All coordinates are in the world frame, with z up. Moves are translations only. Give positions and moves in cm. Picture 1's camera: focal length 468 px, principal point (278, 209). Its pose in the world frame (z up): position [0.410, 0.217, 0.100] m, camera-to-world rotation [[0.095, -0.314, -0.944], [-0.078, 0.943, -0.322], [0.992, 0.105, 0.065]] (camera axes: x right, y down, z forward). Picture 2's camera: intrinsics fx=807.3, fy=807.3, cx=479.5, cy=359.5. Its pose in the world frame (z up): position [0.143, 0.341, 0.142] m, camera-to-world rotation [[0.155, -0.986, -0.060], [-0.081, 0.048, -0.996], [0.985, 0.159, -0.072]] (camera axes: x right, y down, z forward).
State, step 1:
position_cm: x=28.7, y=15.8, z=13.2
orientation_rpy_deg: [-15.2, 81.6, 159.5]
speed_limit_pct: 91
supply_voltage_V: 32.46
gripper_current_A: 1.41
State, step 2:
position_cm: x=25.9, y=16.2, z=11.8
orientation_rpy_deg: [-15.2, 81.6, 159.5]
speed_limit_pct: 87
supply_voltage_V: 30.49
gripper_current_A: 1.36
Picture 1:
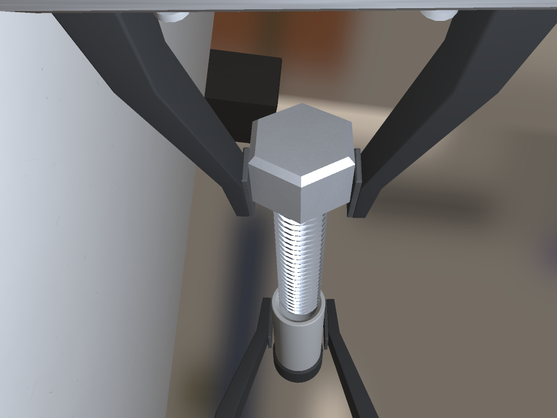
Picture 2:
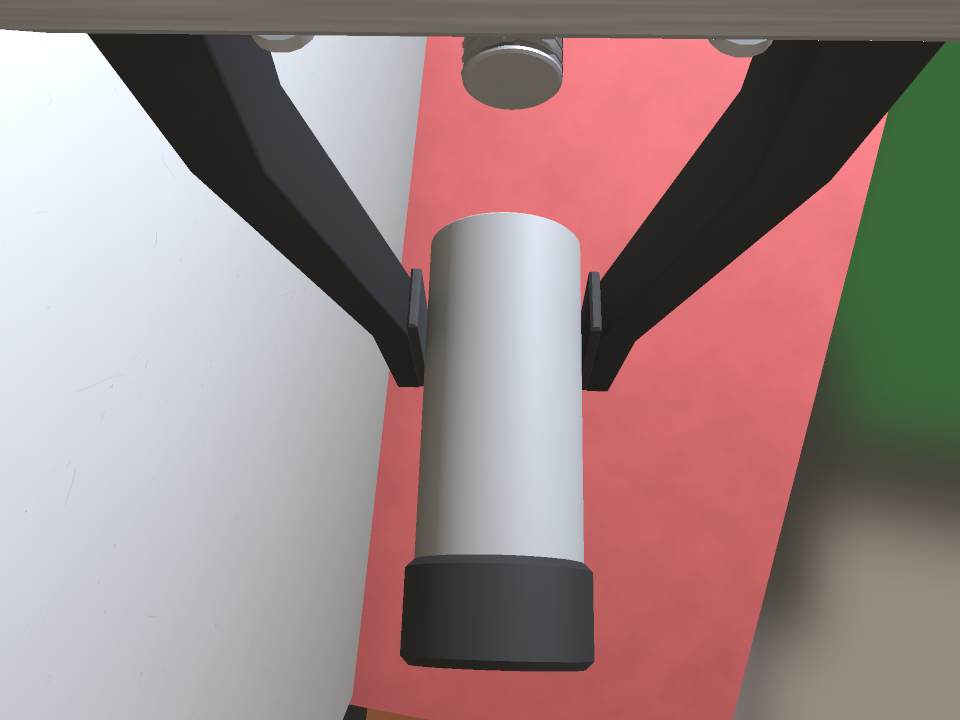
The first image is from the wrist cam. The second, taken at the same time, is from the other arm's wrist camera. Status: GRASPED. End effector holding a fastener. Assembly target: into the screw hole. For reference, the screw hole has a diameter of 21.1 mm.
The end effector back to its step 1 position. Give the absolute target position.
x=28.7, y=15.8, z=13.2
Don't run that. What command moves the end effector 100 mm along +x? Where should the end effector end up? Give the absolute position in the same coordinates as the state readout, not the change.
x=35.9, y=16.2, z=11.8
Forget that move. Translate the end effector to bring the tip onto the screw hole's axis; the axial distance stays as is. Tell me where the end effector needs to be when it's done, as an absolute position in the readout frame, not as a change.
x=25.4, y=14.9, z=11.7
